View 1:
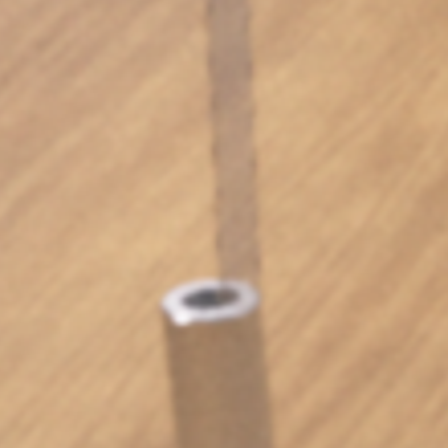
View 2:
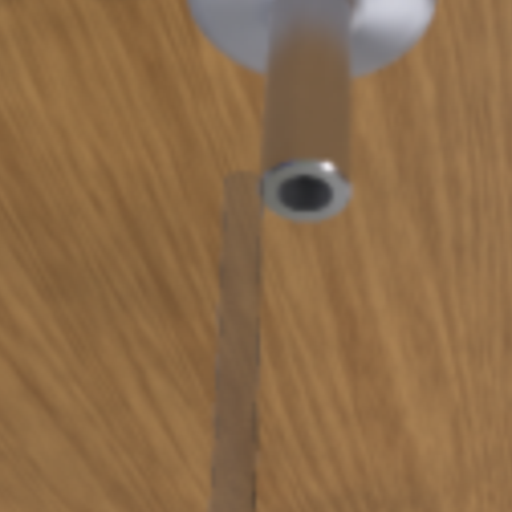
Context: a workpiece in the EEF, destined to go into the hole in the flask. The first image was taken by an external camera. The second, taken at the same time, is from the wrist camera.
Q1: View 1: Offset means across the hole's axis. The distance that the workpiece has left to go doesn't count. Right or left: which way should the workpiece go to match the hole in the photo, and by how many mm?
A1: Left, 3.1 mm
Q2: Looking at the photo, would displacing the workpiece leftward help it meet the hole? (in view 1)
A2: Yes
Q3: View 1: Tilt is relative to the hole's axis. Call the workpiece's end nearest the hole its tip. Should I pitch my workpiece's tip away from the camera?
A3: Yes.
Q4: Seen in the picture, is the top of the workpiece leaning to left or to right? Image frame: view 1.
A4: right
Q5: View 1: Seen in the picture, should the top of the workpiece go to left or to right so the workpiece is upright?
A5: left
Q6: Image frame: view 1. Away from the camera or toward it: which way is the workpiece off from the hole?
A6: toward
